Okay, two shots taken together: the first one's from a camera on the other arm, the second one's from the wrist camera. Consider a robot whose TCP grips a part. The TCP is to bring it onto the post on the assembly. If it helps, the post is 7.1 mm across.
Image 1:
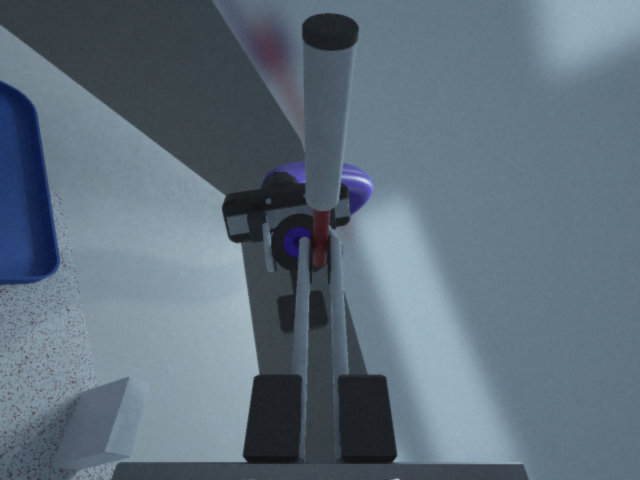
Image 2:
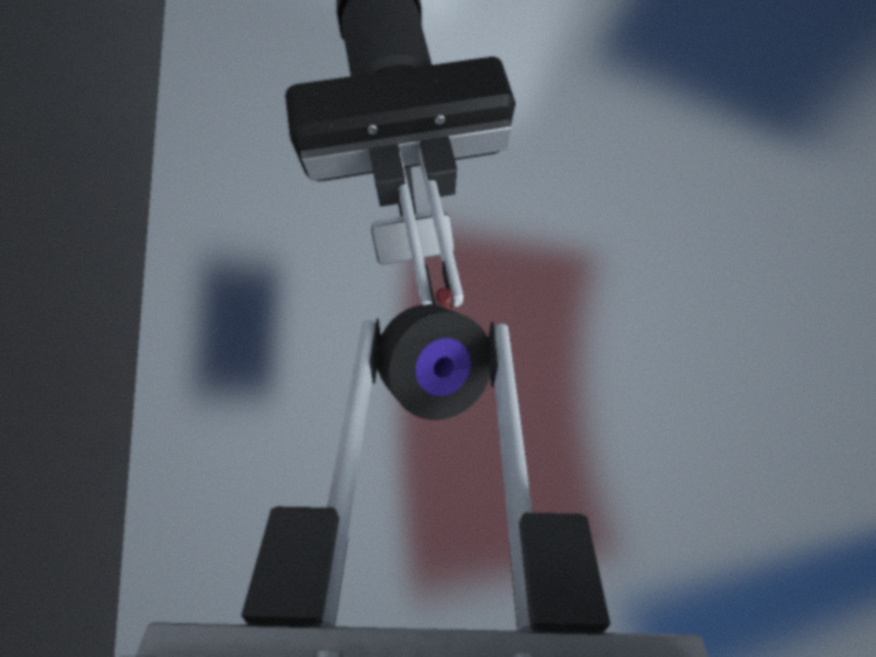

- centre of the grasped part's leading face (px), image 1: (297, 242)
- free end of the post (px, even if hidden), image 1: (319, 262)
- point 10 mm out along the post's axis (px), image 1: (318, 271)
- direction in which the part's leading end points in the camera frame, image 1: [-0.27, -0.15, -0.95]
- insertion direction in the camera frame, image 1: [0.03, -0.57, -0.82]
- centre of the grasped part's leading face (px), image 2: (424, 353)
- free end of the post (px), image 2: (443, 295)
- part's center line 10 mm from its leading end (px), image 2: (434, 360)
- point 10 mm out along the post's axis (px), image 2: (444, 288)
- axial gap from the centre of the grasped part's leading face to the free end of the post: 17.8 mm
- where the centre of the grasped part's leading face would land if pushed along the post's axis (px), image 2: (425, 358)
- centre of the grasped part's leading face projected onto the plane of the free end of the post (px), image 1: (296, 224)
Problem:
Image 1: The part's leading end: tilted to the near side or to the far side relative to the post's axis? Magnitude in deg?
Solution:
25° to the near side
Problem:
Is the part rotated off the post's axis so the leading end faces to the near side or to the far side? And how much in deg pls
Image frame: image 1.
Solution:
25° to the near side
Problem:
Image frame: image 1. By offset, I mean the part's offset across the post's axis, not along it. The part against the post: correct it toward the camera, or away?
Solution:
toward the camera
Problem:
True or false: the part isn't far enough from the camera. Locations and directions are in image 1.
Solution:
False
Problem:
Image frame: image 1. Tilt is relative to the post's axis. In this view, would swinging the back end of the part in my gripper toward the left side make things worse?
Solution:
No
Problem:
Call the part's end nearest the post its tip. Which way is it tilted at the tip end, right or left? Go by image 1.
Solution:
left
